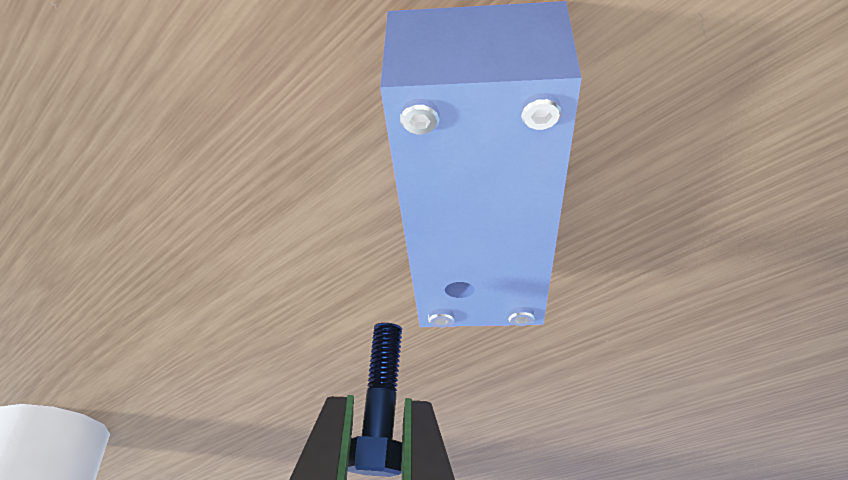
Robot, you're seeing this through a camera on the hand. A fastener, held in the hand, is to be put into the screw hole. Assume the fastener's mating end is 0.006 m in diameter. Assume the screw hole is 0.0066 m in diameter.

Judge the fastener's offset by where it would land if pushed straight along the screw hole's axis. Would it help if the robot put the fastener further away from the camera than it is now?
Yes

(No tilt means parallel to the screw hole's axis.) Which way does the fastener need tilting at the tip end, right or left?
Left

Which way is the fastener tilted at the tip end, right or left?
Right

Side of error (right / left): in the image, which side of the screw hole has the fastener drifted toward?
Left

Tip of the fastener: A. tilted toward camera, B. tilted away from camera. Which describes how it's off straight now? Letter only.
A
